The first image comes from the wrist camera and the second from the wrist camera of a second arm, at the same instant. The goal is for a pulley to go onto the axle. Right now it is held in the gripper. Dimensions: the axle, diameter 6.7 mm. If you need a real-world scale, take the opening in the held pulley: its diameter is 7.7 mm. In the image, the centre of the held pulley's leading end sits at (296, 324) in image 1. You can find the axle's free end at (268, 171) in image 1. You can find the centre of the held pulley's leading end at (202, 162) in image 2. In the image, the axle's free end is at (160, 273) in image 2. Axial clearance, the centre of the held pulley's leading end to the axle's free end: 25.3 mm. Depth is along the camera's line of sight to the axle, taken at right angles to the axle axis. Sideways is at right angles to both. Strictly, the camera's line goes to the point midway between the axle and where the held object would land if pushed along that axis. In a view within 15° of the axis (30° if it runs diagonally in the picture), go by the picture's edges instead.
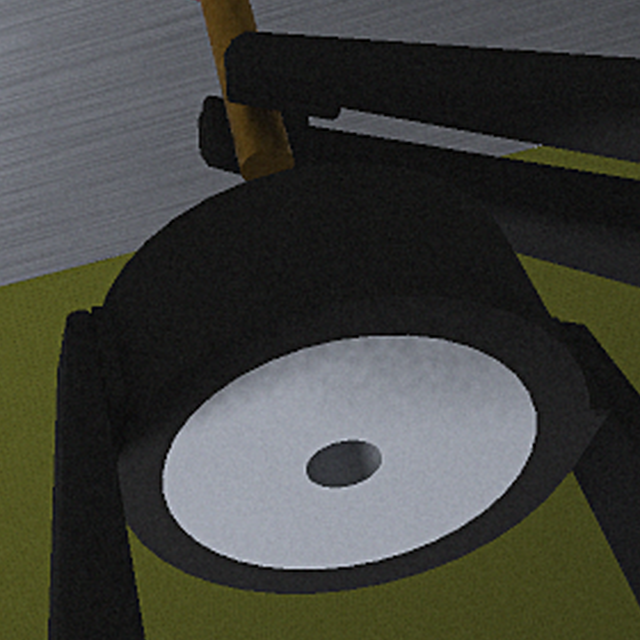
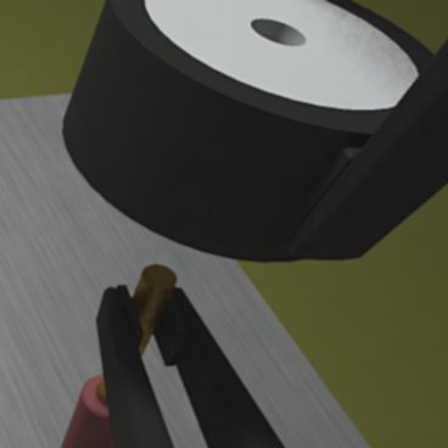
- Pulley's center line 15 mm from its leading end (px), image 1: (328, 418)
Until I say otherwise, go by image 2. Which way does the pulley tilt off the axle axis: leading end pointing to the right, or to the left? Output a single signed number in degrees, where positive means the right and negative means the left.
-7
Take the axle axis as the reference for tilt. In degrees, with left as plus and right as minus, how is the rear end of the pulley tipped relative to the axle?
-7°
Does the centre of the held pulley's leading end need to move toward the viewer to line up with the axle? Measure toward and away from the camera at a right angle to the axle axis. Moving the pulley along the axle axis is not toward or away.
Yes
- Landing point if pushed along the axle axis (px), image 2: (157, 269)
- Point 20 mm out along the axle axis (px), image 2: (195, 192)
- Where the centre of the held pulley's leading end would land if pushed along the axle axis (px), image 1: (258, 173)
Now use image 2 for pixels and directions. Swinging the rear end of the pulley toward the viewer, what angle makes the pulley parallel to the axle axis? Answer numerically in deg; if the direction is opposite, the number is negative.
5
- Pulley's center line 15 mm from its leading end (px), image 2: (252, 76)
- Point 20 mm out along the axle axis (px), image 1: (298, 288)
